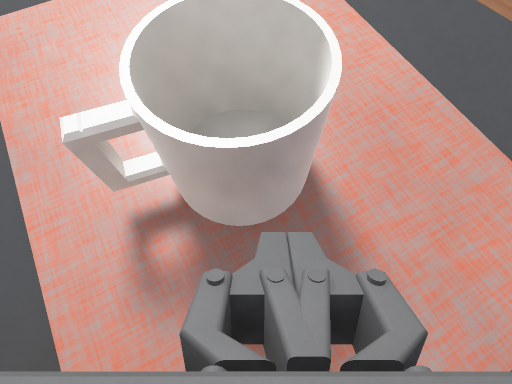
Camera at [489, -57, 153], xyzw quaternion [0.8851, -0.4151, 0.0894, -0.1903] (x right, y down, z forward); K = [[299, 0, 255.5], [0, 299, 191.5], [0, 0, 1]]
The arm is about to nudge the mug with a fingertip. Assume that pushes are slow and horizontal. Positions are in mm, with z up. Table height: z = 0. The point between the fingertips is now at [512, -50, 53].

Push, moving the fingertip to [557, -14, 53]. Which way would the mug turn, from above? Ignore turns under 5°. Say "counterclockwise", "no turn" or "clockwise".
counterclockwise

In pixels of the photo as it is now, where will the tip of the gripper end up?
[280, 116]

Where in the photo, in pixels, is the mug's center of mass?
[226, 132]

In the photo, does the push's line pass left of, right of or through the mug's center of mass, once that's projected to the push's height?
Right of it

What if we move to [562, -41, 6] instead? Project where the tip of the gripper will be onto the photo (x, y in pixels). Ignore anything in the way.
[319, 191]

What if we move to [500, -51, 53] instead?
[265, 283]
